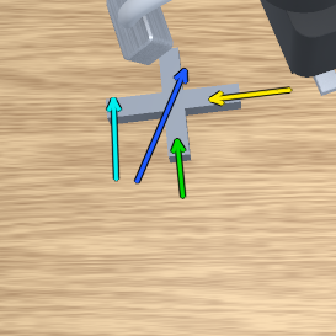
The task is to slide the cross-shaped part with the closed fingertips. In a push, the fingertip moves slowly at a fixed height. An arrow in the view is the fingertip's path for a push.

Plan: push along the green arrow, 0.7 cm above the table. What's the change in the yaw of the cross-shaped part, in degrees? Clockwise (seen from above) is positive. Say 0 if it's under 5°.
0
